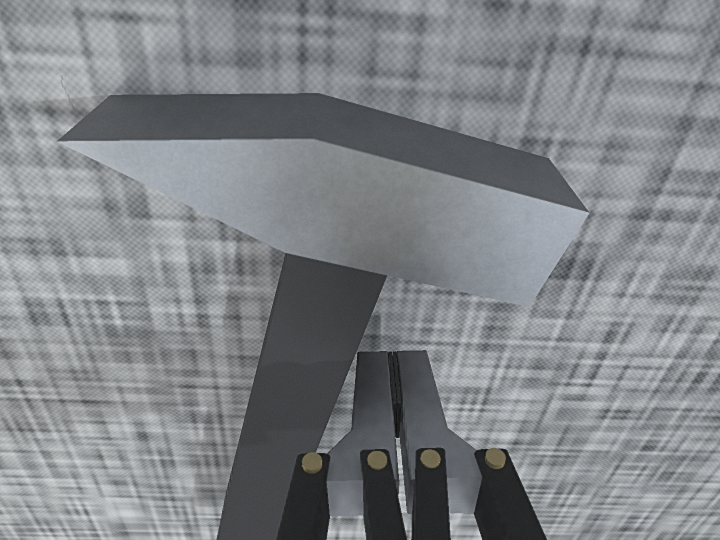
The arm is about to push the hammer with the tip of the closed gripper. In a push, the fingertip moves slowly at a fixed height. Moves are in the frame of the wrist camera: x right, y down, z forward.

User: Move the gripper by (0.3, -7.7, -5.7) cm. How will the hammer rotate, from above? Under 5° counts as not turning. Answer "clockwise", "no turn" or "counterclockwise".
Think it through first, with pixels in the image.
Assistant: The push goes from (391, 369) to (427, 23).
In the image, it goes mostly up.
The center of mass is at (364, 216). Projected to the push's height, it's at (364, 226).
The push's line passes right of the center of mass.
Pushing up, right of the center of mass, turns it counterclockwise.
Answer: counterclockwise
